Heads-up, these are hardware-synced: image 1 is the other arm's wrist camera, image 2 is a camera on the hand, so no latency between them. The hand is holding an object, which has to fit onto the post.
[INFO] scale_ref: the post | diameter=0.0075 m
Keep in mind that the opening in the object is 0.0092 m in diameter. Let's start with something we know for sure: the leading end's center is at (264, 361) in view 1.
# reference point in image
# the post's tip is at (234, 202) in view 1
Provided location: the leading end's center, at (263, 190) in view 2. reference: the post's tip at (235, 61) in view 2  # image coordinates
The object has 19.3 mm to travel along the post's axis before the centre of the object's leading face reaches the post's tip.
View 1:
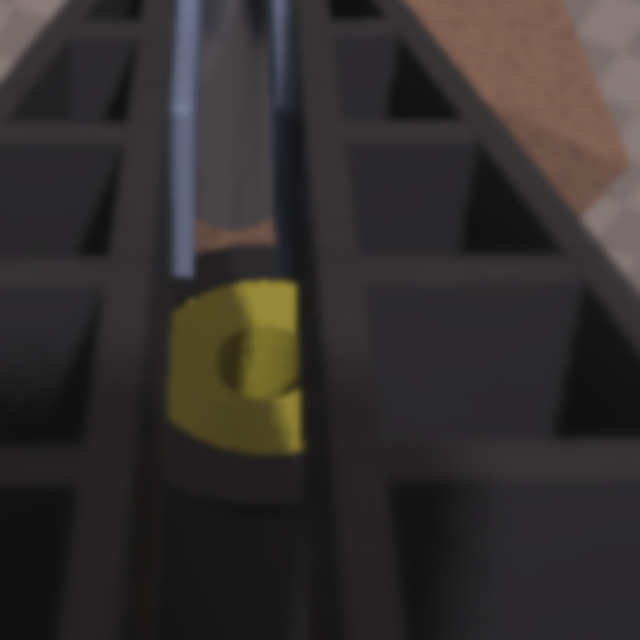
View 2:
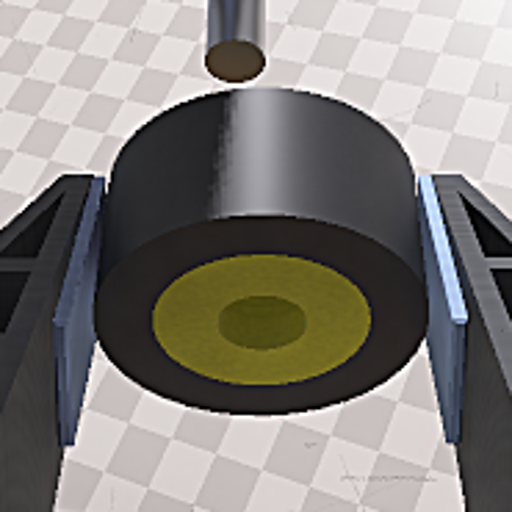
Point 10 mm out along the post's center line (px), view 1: (234, 296)
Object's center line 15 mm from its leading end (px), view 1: (263, 490)
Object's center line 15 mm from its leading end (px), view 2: (262, 302)
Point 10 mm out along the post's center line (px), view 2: (233, 121)
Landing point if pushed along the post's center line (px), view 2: (264, 68)
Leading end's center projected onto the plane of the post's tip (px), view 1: (266, 184)

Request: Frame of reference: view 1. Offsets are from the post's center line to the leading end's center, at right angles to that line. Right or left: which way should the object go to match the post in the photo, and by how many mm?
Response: Left, 2.8 mm

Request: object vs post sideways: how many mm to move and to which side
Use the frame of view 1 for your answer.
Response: 2.8 mm, left

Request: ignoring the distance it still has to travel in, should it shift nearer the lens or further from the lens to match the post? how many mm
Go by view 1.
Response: nearer the lens, 2.5 mm

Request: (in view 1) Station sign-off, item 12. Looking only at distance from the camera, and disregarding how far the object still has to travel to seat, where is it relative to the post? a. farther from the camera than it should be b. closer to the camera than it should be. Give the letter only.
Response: a
